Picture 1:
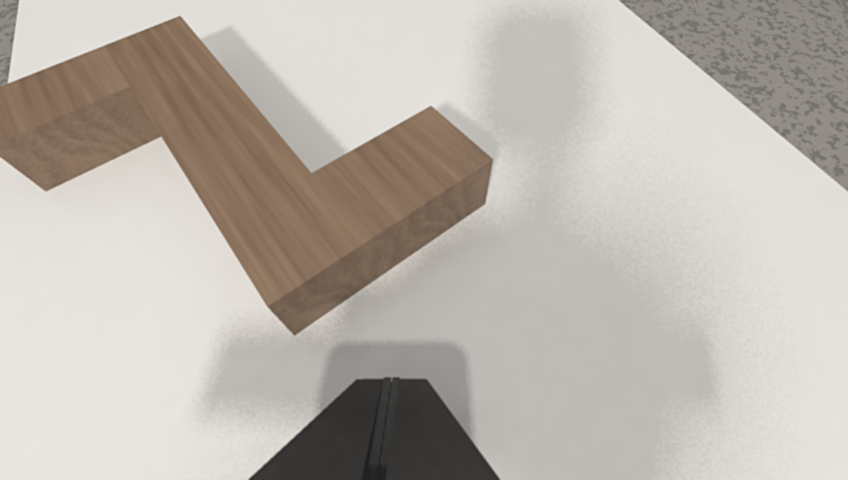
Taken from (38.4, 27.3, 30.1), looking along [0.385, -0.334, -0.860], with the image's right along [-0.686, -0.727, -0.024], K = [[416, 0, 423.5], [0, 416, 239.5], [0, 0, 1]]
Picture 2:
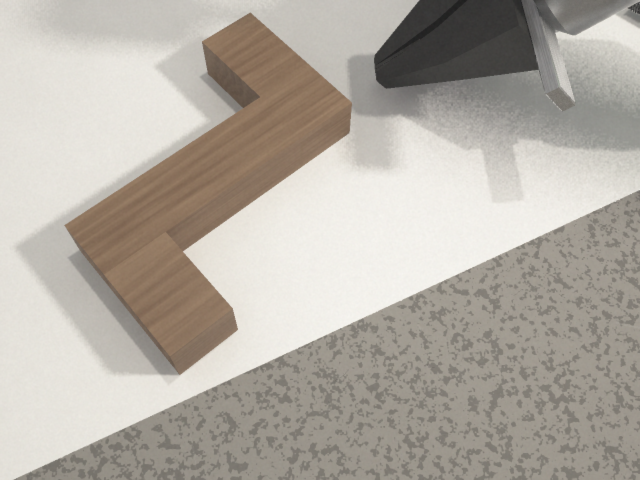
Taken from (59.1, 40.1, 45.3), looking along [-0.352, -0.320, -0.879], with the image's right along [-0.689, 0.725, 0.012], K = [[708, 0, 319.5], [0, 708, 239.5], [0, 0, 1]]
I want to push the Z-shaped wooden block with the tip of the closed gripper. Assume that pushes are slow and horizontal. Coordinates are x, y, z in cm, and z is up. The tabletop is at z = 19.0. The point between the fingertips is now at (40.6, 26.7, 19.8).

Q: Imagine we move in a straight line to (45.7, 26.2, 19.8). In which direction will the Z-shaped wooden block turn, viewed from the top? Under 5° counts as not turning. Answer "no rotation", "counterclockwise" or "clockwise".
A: no rotation

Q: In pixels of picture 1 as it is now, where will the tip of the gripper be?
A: (287, 240)

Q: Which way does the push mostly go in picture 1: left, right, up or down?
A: up

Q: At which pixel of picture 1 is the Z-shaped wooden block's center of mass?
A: (228, 150)

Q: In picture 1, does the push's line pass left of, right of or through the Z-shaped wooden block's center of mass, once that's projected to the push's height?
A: Through it

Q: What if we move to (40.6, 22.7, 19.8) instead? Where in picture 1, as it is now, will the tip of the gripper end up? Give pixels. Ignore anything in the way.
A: (501, 283)
